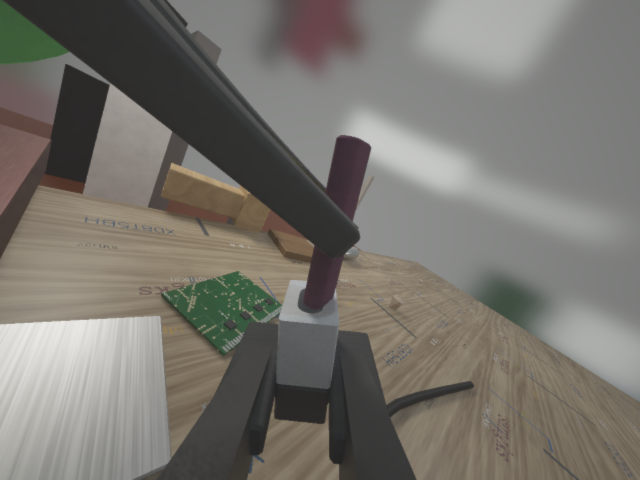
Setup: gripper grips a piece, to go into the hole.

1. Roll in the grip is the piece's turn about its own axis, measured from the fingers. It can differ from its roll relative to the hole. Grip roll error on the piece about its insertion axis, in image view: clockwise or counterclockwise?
clockwise

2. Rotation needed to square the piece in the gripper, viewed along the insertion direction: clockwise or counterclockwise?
Counterclockwise

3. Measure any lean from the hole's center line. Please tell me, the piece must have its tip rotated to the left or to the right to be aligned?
To the right.

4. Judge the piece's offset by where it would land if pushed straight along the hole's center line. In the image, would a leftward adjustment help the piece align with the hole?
Yes

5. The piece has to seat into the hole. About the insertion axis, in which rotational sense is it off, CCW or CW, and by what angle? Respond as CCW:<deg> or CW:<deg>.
CW:30

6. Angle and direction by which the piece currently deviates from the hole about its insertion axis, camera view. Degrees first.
30° clockwise

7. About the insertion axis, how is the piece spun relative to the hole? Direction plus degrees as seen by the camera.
CW 30°
